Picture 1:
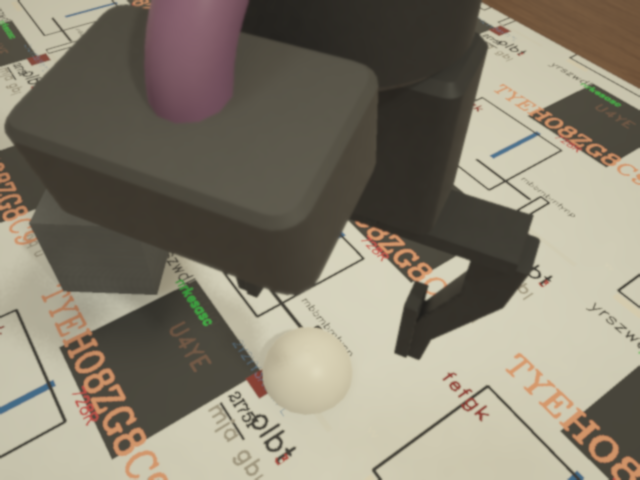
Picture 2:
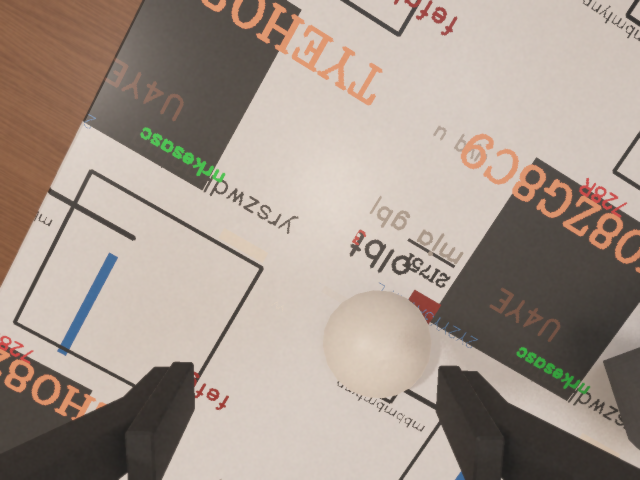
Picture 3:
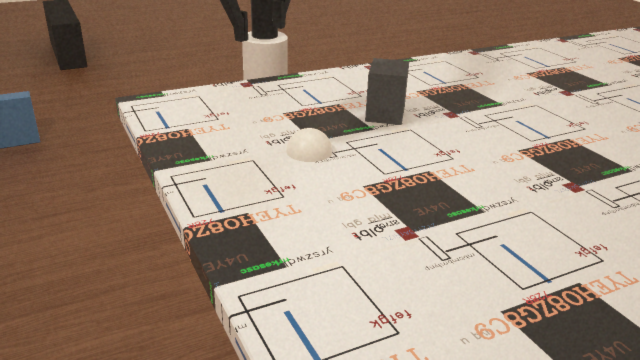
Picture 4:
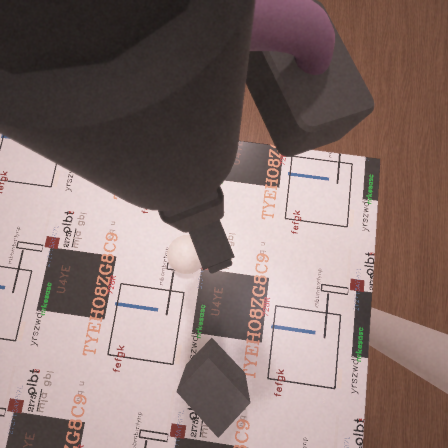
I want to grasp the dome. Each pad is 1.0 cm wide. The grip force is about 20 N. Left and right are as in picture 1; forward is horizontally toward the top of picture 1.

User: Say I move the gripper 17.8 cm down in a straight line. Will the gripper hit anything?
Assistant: Yes
